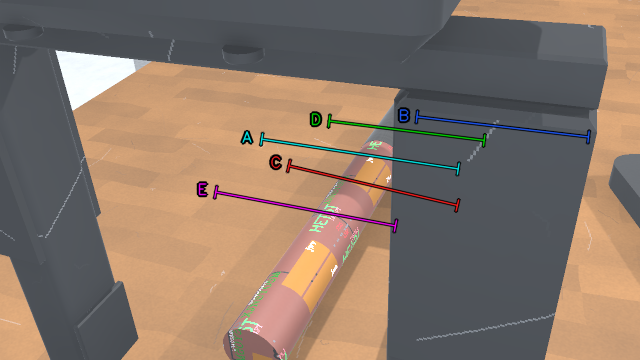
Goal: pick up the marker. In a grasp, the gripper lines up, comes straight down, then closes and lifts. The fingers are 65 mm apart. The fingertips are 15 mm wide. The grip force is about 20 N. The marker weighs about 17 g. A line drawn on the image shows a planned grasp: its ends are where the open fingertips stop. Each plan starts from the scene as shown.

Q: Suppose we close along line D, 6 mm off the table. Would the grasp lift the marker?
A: Yes

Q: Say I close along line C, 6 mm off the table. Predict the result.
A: It's held firmly, and lifts cleanly.

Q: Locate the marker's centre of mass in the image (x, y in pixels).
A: (351, 201)

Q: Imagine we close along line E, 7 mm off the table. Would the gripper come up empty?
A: No.
